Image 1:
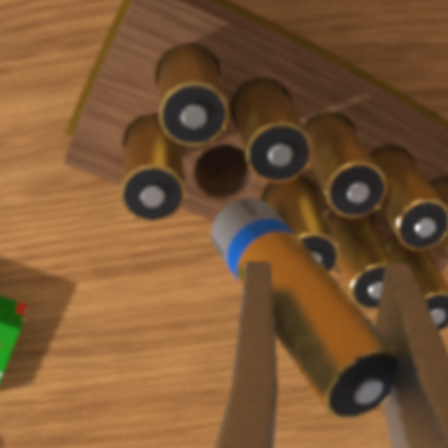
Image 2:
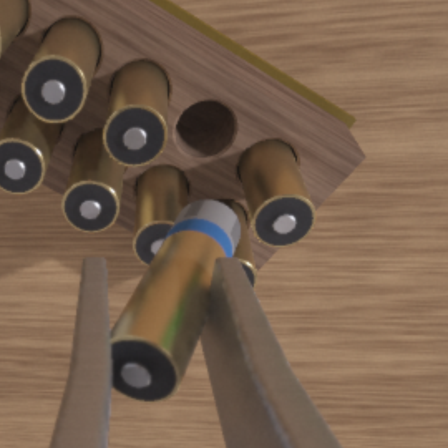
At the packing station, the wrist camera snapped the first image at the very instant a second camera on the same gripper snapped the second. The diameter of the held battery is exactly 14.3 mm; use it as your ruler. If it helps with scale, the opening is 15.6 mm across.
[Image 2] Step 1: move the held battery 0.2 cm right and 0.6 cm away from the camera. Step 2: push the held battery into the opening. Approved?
Not yet. That move goes the wrong way. Swing the held battery's rear end 15° right and 5° away from the camera, pivoting on its tip. Shift the held battery 0.2 cm right and 0.6 cm towards the camera. Then push it straight in.
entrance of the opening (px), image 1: [224, 171]
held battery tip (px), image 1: [242, 227]
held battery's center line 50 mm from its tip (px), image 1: [366, 387]
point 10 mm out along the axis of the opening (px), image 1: [227, 188]
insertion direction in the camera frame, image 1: [-0.07, -0.65, 0.76]
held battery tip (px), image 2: [207, 228]
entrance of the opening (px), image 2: [204, 130]
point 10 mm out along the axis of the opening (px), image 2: [206, 146]
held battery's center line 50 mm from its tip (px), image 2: [137, 371]
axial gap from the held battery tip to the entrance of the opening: 4.0 cm
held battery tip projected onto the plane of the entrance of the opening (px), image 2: [199, 153]
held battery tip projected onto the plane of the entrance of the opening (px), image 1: [225, 150]
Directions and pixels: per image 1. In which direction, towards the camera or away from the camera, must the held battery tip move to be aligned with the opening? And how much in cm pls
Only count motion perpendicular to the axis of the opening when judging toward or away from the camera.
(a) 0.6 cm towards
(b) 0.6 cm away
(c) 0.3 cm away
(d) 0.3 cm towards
b
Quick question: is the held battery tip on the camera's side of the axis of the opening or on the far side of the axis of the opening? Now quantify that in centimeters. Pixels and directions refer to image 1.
camera's side, 0.6 cm
